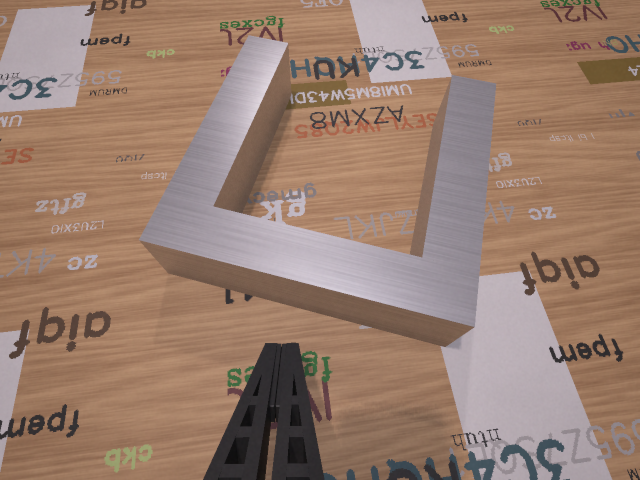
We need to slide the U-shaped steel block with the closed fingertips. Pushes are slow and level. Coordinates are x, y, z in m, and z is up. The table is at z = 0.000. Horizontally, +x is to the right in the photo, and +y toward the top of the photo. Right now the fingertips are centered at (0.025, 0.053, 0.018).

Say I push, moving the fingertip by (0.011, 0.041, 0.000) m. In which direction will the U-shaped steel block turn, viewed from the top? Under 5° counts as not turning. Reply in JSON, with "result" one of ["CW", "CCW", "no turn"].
{"result": "no turn"}

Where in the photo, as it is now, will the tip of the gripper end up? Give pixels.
(317, 239)
